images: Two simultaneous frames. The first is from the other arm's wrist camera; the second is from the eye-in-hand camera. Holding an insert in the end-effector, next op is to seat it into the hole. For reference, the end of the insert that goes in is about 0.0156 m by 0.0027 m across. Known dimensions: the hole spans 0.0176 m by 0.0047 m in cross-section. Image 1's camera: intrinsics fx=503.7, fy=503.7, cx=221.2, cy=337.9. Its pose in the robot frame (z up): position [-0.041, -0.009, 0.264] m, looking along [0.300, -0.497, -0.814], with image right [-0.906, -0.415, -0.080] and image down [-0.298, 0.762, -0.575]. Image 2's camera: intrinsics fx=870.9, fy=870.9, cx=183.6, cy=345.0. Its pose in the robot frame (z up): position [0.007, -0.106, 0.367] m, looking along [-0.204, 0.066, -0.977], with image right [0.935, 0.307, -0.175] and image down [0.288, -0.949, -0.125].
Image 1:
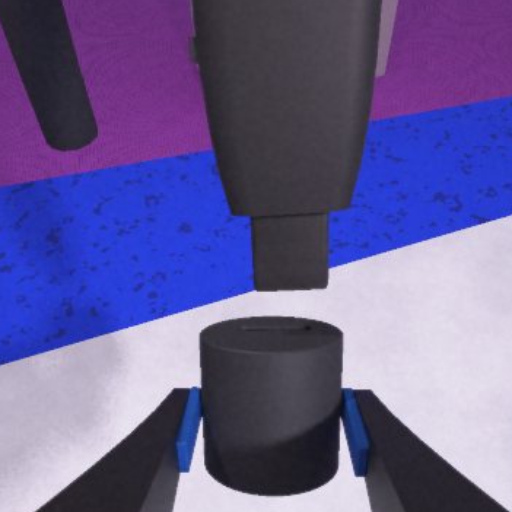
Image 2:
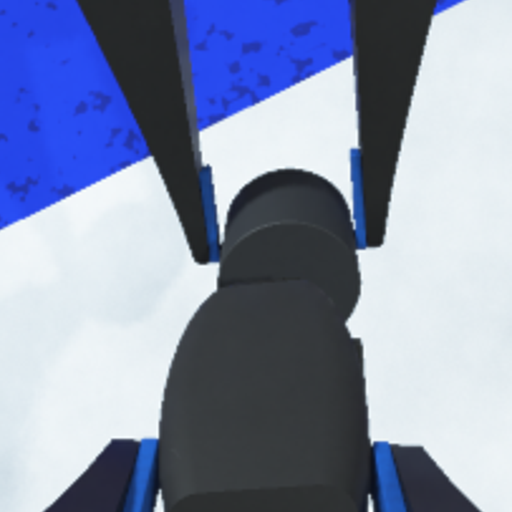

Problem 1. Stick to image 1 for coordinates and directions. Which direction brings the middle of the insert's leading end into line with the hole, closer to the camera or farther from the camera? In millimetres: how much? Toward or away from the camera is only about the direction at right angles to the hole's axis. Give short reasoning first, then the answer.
Image 1: tip at (290, 288), hole at (274, 328)
Image 2: tip at (265, 285), hole at (285, 300)
Let g be the gap along the axis, d the offset away from image 1's camera, and s the offset to the right in image 1
s ≈ 3.6 mm
In image 1 it looks 8.3 mm out along the axis: 0.97 g + 0.25 d = 8.3
In image 2 it looks -3.1 mm out along the axis: 0.49 g + 0.87 d + 0.06 s = -3.1
Solving: g = 11.2 mm, d = -10.1 mm
Answer: farther, 10.1 mm
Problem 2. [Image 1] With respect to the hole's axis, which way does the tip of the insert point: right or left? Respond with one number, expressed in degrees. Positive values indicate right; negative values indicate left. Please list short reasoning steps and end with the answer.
Tip at (290, 288)
30 mm back along its center line: (287, 135)
If it were straight, that would be at (292, 136)
The difference has a component of 4.7 px left
At about 5.3 px/mm, that's 4.7 / 5.3 = 0.9 mm
Its tail end leans asin(0.9 / 30) = 2° that way, so its tip points right
Answer: 2
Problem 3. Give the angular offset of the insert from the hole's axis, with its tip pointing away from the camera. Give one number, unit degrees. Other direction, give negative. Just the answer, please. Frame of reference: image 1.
9
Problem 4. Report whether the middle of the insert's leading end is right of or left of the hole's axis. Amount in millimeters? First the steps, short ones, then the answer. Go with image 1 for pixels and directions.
Tip at (290, 288), hole at (274, 328)
Gap along the axis ≈ 11.2 mm
Pushed straight in, it lands at (290, 339)
Its miss has a component of 16.1 px right
Scale that way ≈ 4.44 px/mm
Offset = 16.1 / 4.44 = 3.6 mm
Answer: right, 3.6 mm
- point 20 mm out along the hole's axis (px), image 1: (274, 242)
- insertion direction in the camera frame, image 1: [0.03, 0.96, 0.27]
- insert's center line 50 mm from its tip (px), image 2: (264, 386)
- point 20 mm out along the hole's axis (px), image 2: (285, 346)
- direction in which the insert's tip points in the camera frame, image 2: [0.09, -0.39, 0.92]
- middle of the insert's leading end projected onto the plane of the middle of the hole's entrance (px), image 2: (266, 262)
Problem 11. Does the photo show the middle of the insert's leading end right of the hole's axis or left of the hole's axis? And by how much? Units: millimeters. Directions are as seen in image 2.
left, 4.6 mm
